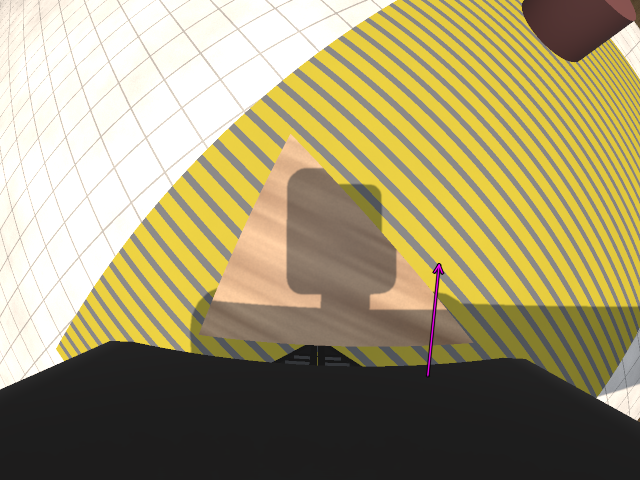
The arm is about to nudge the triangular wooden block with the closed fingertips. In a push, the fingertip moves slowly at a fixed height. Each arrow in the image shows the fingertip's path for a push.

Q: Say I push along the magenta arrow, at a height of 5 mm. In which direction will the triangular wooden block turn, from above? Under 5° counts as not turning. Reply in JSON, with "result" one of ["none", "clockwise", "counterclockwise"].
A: {"result": "counterclockwise"}
